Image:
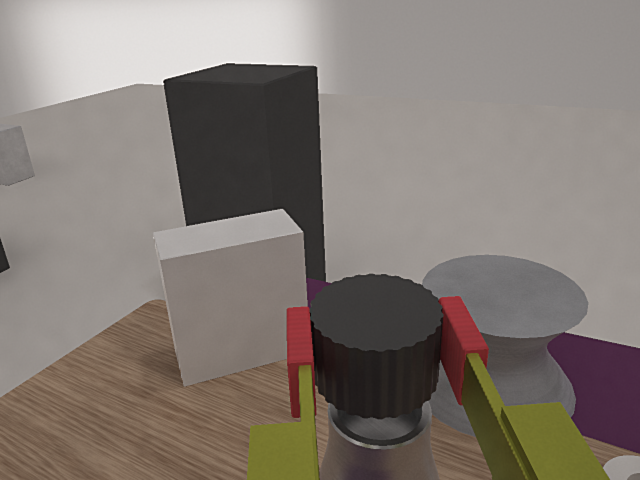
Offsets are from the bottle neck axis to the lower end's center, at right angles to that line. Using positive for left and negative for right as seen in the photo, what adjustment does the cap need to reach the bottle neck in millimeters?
-1 mm

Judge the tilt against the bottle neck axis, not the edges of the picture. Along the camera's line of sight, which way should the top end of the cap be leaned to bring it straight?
Away from the camera

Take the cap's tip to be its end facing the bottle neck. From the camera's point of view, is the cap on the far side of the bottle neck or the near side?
The far side
